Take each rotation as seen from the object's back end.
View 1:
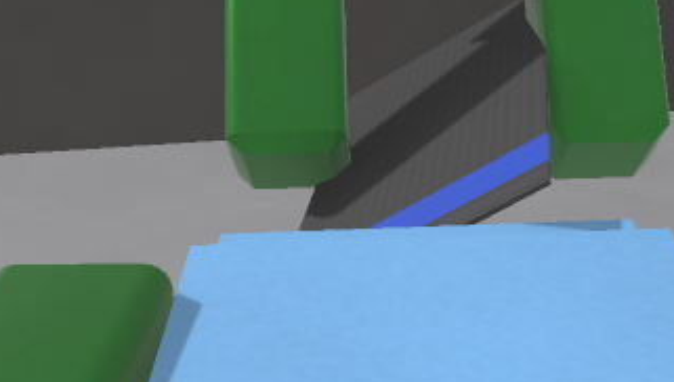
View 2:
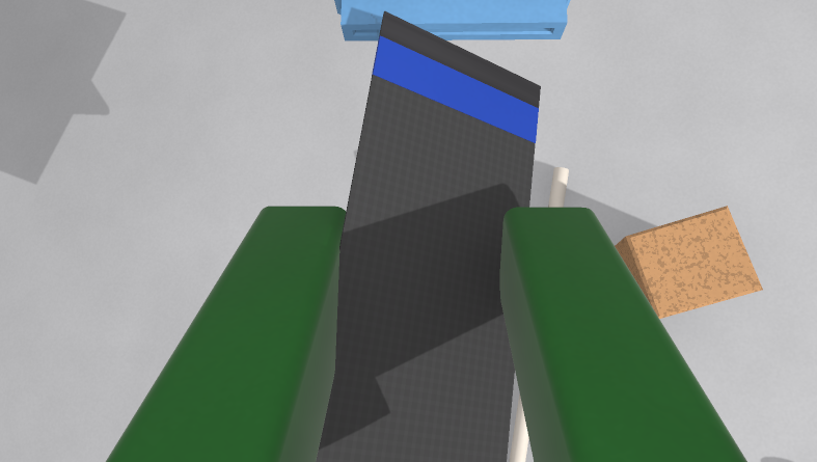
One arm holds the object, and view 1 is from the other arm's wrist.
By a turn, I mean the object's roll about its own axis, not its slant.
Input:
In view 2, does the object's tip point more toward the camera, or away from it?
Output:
Away

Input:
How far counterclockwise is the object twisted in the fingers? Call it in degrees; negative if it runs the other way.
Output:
-31
